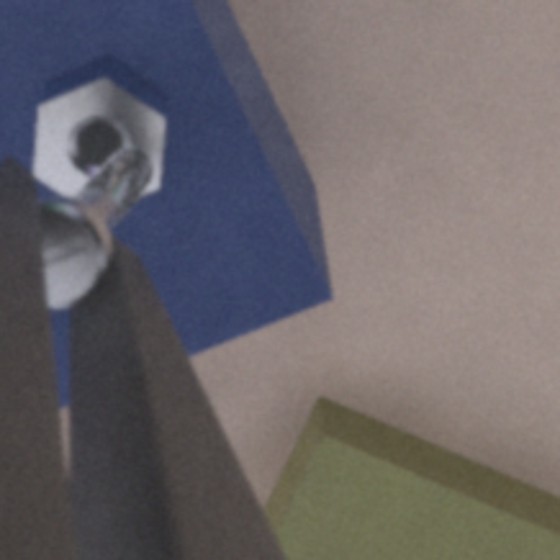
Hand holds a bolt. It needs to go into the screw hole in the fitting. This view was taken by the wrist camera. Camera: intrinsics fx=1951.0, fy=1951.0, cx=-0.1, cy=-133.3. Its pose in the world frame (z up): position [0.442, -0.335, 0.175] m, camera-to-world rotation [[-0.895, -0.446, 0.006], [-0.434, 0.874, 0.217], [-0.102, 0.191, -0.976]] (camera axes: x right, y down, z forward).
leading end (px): [131, 169]
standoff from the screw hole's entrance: 2 mm
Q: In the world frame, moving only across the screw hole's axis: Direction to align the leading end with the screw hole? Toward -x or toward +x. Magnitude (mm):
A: +x, 3 mm
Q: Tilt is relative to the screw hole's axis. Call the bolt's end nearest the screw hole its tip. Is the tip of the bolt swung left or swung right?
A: It's swung right.
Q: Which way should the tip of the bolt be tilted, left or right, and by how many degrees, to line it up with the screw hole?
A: Left, 10 degrees
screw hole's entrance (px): [99, 147]
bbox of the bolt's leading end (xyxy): [109, 146, 154, 192]
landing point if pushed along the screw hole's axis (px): [132, 163]
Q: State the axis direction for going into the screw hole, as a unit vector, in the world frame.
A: [0.00, 0.00, -1.00]
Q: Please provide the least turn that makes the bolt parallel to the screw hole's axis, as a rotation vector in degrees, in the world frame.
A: [-3, -11, 0]
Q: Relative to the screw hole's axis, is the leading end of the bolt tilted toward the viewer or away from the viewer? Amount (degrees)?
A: away, 6 degrees
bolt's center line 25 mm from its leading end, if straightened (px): [119, 286]
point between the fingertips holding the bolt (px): [52, 221]
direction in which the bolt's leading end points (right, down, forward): [0.26, -0.06, 0.97]
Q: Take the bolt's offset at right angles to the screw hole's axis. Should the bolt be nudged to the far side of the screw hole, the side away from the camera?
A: No
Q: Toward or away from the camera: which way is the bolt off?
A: Away from the camera
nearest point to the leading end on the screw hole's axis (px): [98, 153]
